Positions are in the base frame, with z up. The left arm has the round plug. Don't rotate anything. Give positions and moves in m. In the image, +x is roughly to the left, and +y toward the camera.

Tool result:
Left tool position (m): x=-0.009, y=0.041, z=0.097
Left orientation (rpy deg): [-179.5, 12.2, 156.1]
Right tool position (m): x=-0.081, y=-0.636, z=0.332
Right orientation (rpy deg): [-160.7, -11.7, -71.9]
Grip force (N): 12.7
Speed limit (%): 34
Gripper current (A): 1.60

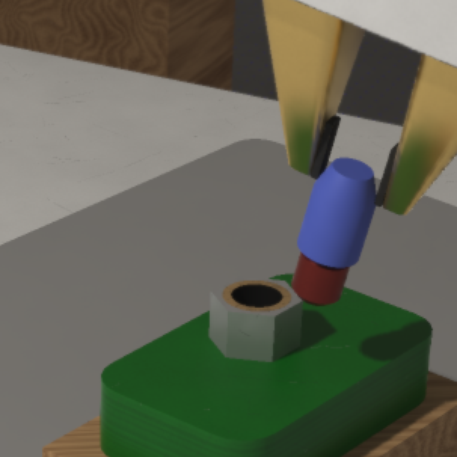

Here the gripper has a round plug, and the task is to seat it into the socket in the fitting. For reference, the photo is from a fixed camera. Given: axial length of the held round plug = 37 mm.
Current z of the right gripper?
0.332 m
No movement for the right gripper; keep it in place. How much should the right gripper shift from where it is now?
x=0.000, y=0.000, z=0.000
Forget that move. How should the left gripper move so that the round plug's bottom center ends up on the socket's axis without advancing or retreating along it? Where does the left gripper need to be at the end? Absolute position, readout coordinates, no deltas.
x=0.005, y=0.023, z=0.097
